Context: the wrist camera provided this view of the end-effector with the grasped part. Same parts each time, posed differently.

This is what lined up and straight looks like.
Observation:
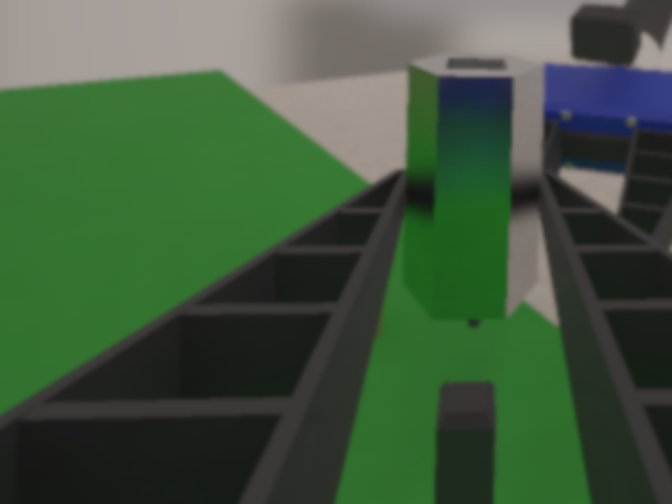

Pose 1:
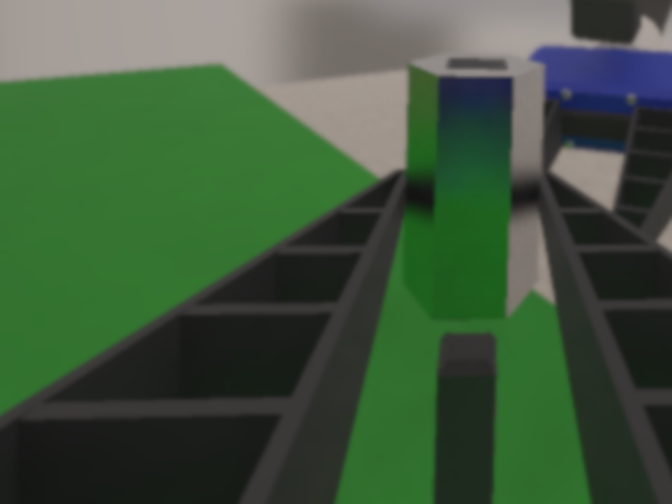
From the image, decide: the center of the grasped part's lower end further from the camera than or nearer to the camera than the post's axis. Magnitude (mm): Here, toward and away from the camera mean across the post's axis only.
0.0 mm
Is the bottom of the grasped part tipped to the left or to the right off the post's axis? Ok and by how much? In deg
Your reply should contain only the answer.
0 degrees
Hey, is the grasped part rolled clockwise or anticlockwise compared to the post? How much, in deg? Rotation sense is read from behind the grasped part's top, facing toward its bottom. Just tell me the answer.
0 degrees
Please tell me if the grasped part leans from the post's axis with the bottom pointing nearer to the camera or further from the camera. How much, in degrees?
0 degrees
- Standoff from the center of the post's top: 13.8 mm

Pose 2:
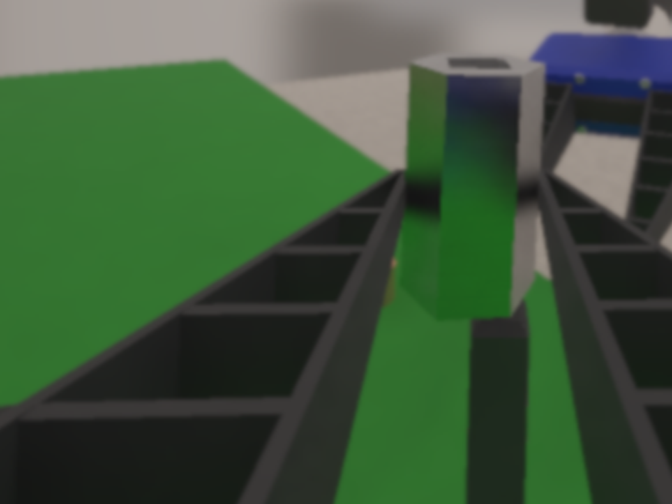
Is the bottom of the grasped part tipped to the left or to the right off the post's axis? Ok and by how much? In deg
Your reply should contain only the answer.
1 degree left
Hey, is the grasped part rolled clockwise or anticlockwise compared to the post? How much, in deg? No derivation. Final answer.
6 degrees anticlockwise
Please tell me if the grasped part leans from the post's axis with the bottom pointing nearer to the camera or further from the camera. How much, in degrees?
1 degree nearer
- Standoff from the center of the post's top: 5.6 mm

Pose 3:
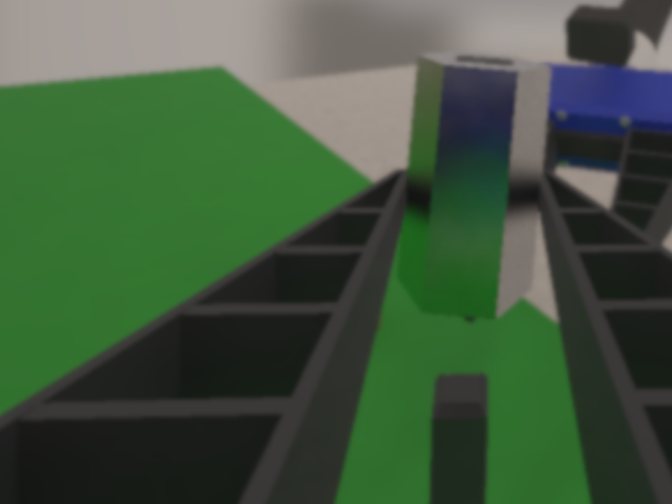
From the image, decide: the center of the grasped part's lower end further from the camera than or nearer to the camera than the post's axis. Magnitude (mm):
7.6 mm nearer
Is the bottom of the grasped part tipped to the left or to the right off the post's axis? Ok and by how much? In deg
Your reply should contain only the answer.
4 degrees left
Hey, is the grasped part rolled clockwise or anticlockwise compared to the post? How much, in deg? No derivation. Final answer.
4 degrees clockwise
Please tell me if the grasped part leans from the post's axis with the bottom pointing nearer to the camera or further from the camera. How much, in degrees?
4 degrees nearer
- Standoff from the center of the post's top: 28.8 mm

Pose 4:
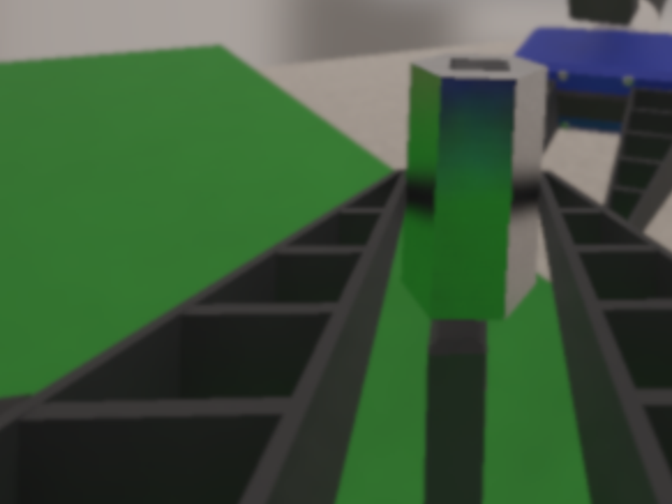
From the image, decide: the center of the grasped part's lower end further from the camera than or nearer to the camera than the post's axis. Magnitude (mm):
0.3 mm further
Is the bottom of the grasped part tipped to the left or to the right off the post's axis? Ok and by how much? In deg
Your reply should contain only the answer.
1 degree left
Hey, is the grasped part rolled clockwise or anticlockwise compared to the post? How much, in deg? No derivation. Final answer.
0 degrees
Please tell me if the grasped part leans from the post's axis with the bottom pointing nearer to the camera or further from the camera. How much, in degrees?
1 degree nearer
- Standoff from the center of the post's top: 9.0 mm

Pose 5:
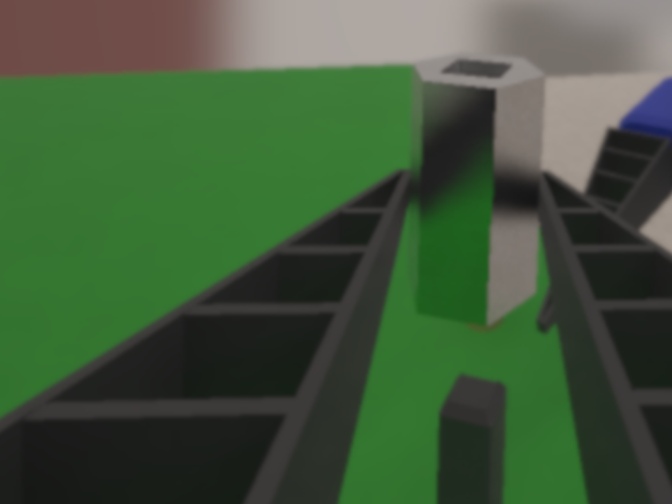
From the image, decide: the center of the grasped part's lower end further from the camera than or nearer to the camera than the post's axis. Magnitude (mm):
4.6 mm nearer
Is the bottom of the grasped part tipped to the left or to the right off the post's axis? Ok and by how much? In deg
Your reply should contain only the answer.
0 degrees
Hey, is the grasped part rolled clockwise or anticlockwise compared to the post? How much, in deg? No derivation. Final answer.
3 degrees anticlockwise
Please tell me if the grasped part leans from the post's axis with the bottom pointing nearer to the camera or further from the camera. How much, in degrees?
4 degrees further
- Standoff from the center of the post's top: 28.0 mm

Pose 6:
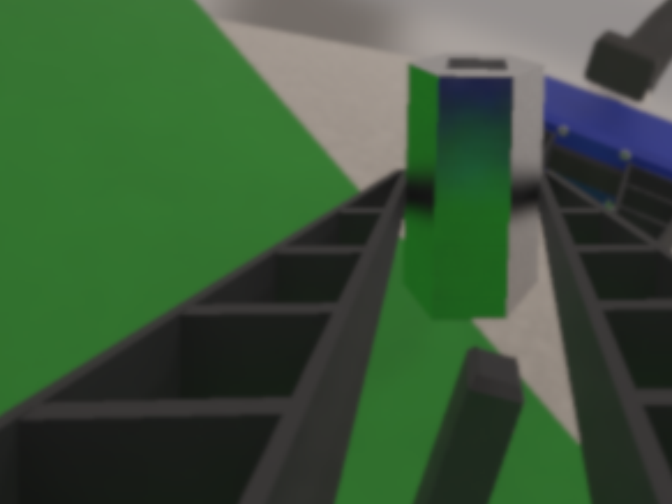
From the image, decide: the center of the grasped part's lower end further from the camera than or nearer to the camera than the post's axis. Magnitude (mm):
2.7 mm nearer
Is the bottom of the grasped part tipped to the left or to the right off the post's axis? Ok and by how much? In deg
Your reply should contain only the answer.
17 degrees right
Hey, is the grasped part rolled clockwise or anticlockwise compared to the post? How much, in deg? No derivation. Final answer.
3 degrees clockwise
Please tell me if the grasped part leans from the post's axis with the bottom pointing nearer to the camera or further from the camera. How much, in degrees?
5 degrees further
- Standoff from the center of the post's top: 15.4 mm

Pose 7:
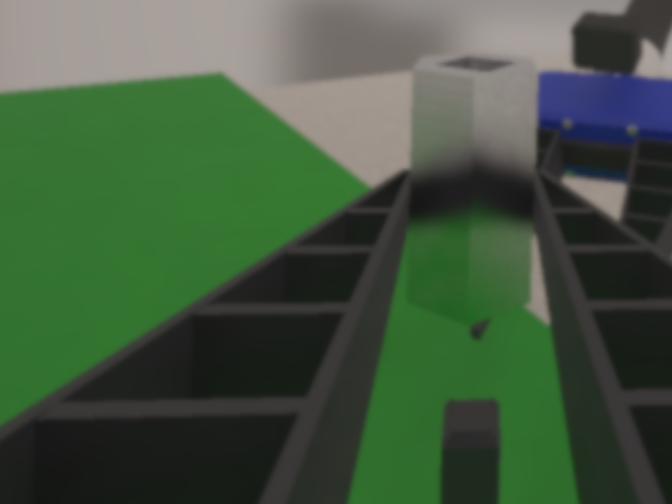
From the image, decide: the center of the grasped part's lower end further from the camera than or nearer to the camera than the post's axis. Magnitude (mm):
1.0 mm nearer
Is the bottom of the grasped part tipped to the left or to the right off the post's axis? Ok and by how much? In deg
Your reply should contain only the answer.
0 degrees
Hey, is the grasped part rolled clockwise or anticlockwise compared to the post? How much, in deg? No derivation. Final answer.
31 degrees clockwise
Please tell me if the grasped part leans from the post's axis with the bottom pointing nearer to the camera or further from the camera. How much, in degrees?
0 degrees
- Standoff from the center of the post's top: 30.0 mm
